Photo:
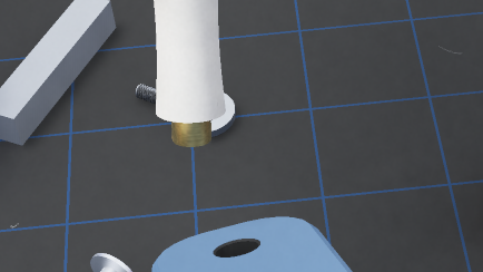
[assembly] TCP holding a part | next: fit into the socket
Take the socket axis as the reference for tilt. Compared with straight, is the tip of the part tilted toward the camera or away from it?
The tip is tilted 6.4° away from the camera.
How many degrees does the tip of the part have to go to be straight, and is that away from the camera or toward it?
6.4°, toward the camera
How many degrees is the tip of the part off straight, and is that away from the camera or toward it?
6.4°, away from the camera
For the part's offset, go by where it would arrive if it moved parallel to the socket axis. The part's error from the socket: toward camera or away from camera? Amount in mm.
Away from camera, 13 mm.
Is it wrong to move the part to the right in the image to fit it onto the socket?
No
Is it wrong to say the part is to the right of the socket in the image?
Yes
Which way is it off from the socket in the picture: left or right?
Left
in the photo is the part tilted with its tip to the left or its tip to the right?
left
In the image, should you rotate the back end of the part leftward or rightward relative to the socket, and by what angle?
Leftward, 10.1°
